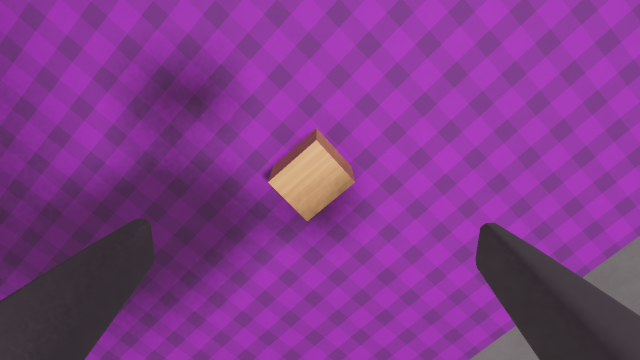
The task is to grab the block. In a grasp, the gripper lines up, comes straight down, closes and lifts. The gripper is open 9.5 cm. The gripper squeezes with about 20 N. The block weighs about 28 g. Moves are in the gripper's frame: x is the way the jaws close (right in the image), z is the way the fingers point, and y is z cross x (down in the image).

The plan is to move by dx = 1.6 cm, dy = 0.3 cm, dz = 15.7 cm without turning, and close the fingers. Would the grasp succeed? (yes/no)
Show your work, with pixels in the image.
Open fingertips: [268, 130] and [414, 132]
Their height above the table: 0.8 cm
Way in: clear.
The fingers overlap it by 2.5 cm from their tips.
They meet a corner or a slope.
That's too steep for friction to hold.
Answer: no

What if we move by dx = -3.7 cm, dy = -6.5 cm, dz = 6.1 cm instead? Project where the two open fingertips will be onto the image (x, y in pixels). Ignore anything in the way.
[92, 7] and [346, 11]

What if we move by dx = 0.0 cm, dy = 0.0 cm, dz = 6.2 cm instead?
[206, 172] and [426, 175]

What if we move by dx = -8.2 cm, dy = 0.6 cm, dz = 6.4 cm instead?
[21, 181] and [238, 183]

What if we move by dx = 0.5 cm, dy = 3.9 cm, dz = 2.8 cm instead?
[205, 296] and [450, 298]
